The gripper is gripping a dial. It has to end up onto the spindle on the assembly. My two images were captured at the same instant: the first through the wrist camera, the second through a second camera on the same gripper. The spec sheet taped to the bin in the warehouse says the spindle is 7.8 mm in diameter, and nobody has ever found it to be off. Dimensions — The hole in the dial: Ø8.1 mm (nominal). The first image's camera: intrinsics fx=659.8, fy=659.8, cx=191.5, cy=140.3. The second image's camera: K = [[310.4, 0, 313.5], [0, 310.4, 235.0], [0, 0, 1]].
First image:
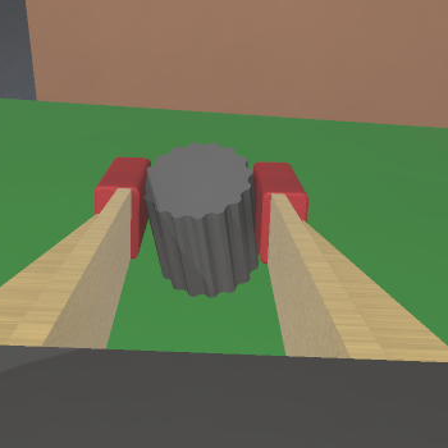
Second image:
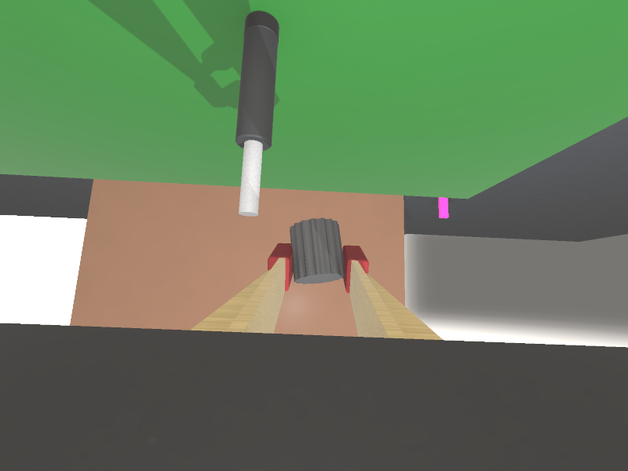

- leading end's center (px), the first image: [209, 256]
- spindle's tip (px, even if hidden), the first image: [341, 306]
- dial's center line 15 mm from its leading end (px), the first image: [201, 208]
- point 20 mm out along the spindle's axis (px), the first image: [356, 229]
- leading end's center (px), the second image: [314, 227]
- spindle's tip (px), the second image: [248, 214]
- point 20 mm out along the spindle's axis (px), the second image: [244, 262]
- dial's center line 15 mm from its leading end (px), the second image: [317, 259]
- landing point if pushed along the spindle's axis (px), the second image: [314, 221]
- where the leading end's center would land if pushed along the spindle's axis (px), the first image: [209, 264]

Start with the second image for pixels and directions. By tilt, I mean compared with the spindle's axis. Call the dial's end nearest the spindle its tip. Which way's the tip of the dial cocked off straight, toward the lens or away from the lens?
Away

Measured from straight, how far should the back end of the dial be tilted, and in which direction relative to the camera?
9°, away from the camera

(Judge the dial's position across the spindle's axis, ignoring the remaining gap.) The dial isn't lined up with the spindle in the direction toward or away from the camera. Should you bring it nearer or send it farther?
Nearer

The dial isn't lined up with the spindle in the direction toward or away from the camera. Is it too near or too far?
Too far

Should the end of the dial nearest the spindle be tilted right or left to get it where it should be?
right

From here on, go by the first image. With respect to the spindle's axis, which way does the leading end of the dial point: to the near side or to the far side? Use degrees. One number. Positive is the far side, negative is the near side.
+10

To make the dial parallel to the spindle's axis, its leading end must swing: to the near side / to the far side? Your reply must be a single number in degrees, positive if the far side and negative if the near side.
-10
